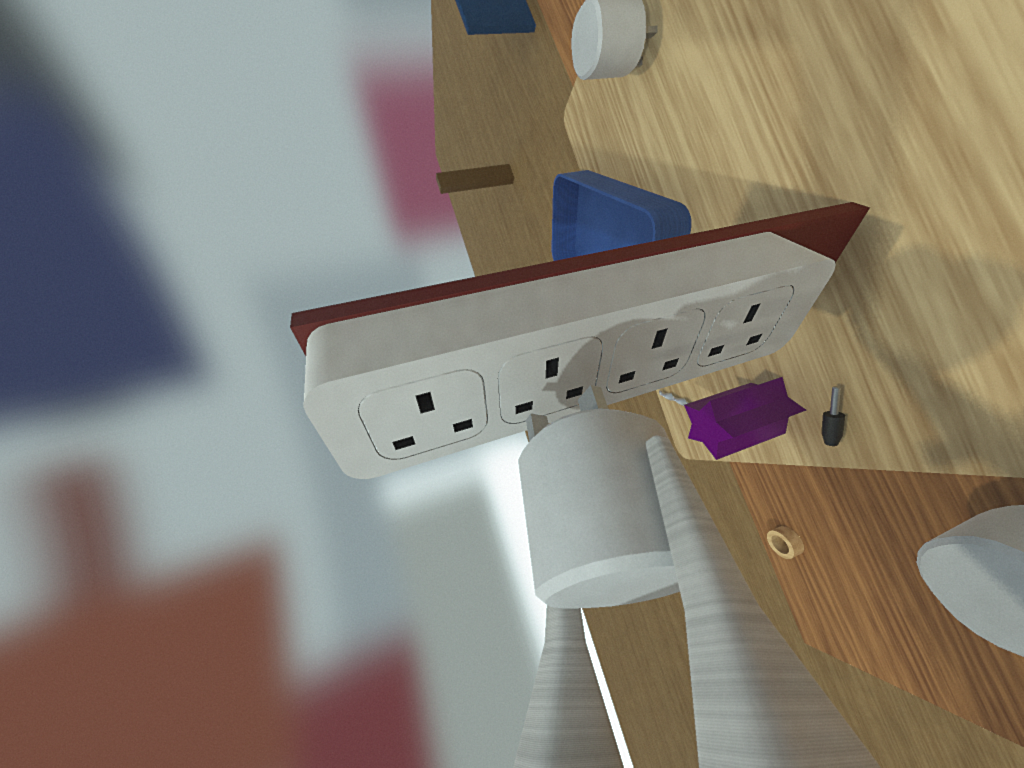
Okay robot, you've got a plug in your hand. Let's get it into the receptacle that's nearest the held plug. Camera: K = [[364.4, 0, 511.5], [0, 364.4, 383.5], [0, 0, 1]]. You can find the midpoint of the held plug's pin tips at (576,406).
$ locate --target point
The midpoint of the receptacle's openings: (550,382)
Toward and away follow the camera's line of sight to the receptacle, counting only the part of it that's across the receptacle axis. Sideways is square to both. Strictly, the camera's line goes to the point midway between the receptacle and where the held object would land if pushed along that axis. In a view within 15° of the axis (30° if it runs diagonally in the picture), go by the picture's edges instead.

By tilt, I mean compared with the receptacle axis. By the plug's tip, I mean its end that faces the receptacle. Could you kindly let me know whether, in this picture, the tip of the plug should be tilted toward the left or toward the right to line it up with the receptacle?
The tip should be tilted toward the left.
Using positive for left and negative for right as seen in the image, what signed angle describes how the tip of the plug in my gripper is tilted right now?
-15°
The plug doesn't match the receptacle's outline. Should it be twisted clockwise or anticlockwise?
anticlockwise
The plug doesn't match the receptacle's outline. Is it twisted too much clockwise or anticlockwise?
clockwise
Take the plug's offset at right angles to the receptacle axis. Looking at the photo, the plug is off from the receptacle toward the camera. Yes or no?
Yes
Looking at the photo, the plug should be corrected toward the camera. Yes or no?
No
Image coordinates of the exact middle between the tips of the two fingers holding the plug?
(599,481)
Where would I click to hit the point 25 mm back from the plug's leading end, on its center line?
(595,472)
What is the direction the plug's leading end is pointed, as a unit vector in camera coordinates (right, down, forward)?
[-0.11, -0.75, 0.65]
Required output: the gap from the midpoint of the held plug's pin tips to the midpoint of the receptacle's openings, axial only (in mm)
17.0
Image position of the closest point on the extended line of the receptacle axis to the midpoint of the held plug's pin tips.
(571,414)
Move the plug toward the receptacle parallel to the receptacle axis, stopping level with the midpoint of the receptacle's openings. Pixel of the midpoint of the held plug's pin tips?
(555,374)
